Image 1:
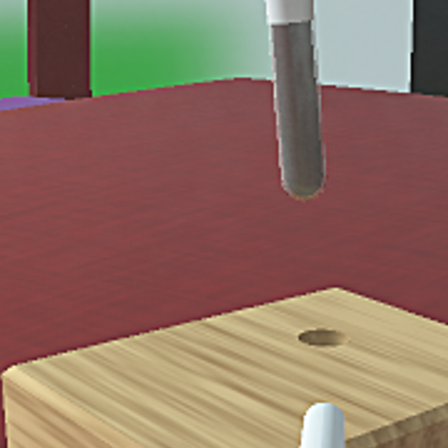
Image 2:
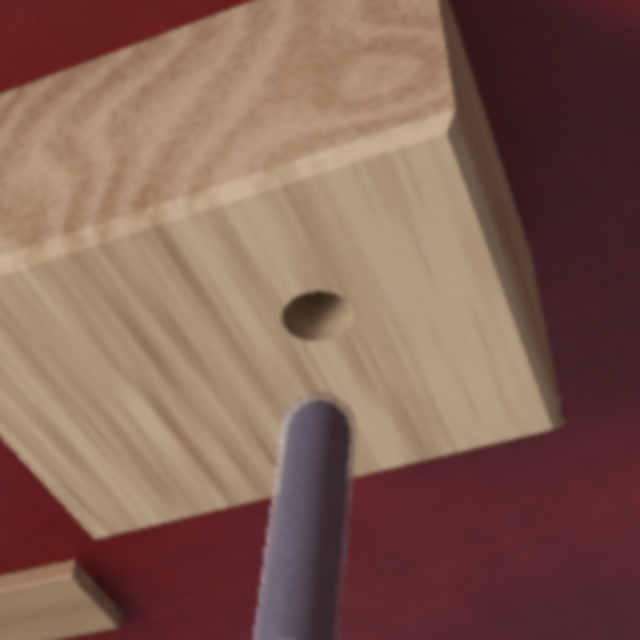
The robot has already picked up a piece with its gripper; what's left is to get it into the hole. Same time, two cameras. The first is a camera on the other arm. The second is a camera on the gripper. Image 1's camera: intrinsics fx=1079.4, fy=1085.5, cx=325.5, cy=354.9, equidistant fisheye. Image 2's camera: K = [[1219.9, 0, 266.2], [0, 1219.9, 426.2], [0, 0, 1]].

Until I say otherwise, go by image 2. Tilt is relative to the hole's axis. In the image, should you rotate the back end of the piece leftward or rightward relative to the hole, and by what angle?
Rightward, 6°
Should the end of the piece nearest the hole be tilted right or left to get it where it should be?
left
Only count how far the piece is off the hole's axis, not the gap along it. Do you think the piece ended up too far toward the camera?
Yes
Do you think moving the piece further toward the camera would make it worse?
Yes
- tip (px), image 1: [306, 199]
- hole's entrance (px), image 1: [323, 337]
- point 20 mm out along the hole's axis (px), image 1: [327, 227]
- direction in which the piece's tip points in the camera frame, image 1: [0.08, 0.92, 0.38]
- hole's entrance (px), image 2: [317, 317]
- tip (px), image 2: [322, 401]
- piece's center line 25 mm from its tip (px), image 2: [300, 598]
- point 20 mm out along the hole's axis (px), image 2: [322, 440]
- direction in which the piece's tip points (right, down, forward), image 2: [0.11, -0.77, 0.63]
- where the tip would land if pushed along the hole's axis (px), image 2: [317, 258]
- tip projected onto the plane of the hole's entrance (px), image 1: [303, 320]
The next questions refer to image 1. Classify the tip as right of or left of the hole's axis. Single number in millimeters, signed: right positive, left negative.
-3.8
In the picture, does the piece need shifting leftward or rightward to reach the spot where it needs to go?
It needs shifting rightward.
